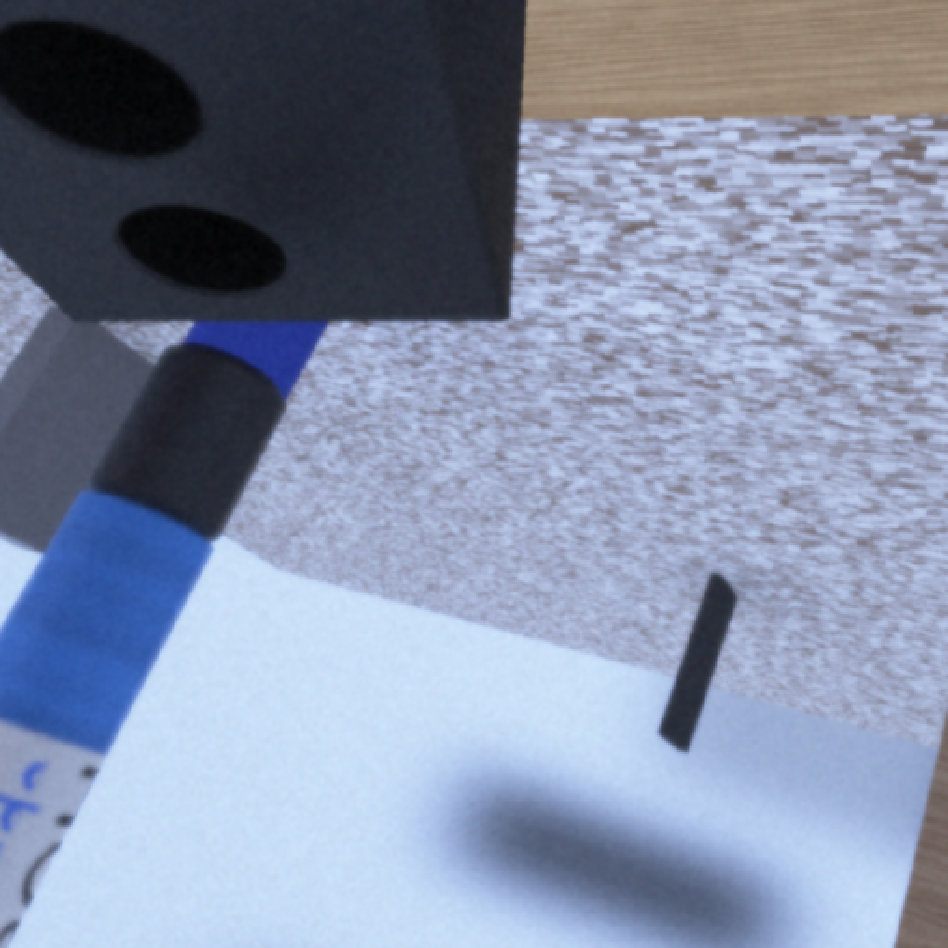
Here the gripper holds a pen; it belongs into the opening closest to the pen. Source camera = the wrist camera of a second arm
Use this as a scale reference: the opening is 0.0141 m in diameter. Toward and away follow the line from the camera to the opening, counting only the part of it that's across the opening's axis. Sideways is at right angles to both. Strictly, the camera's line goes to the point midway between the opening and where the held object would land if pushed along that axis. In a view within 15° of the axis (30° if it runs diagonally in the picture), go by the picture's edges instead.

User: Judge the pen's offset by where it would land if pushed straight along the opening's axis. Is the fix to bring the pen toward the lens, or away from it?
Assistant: Away from the lens, 1.9 mm.

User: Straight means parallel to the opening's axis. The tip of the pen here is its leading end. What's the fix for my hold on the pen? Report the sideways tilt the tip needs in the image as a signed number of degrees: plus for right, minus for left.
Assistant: -17°

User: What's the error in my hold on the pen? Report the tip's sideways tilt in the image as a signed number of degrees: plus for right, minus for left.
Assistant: 17°

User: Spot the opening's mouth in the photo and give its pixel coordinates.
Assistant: (204, 255)

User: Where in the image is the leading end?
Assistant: (230, 372)

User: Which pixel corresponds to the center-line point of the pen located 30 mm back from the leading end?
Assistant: (44, 709)

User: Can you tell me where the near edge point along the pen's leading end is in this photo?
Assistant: (233, 354)

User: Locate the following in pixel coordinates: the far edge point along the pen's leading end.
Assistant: (228, 388)

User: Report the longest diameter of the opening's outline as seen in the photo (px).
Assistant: 170 px

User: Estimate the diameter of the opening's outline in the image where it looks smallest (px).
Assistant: 79 px

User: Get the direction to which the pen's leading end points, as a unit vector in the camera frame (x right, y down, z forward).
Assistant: [0.31, -0.87, 0.39]

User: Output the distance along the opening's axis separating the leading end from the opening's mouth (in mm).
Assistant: 11.9 mm

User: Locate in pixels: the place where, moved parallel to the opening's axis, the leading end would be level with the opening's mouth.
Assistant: (250, 254)

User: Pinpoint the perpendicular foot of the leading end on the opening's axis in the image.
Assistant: (181, 372)

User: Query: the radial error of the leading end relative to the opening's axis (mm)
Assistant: 4.3 mm
